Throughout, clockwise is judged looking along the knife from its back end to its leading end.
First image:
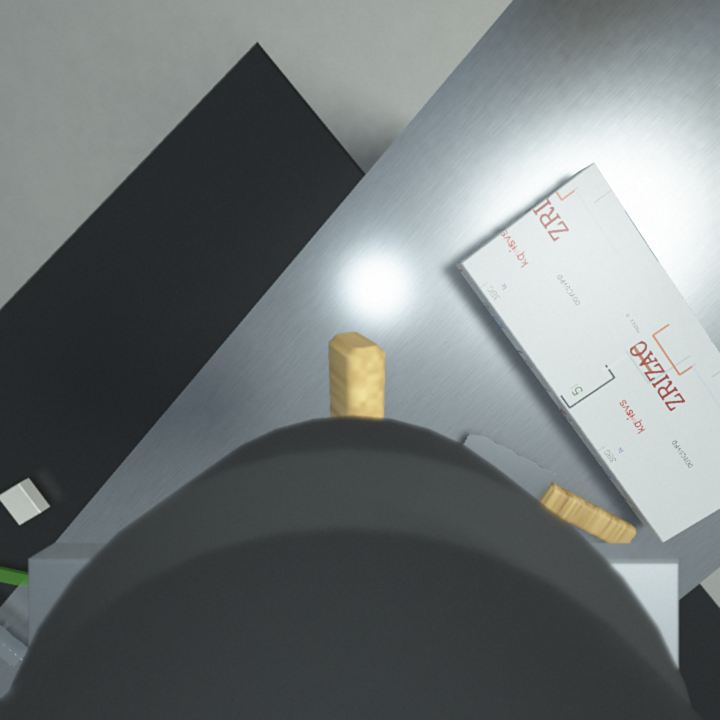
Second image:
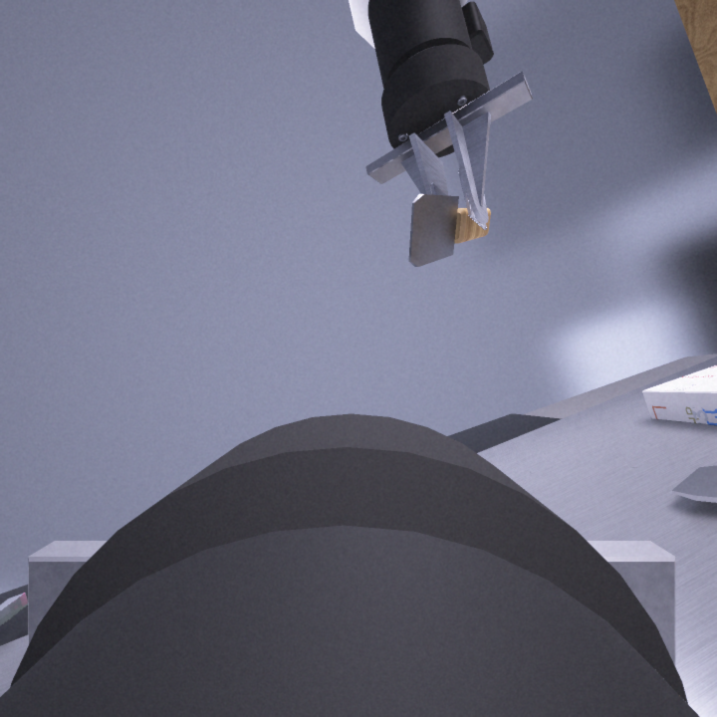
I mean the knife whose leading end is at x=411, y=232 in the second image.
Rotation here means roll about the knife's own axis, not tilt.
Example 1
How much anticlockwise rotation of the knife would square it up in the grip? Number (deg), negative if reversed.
-26
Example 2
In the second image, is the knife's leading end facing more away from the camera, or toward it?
Toward
